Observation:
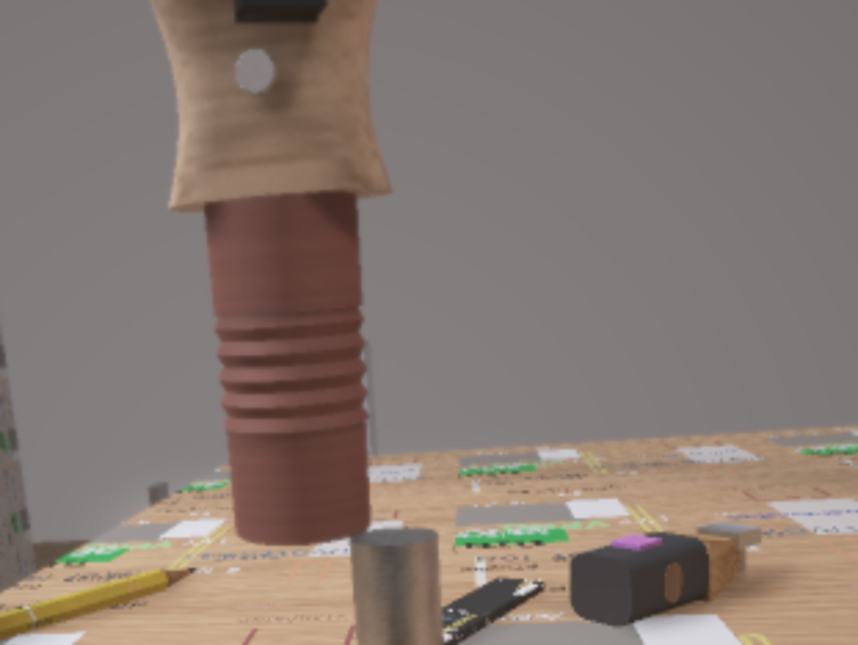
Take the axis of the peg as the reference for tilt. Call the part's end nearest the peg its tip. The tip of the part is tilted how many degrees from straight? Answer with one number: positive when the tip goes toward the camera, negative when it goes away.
-3°

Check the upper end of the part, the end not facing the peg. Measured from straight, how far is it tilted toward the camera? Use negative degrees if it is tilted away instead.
3°

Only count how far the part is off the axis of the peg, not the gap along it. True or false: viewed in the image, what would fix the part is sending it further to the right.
True

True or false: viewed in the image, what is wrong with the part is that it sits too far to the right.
False

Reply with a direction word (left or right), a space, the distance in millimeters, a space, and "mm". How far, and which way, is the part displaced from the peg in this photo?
left 16.6 mm
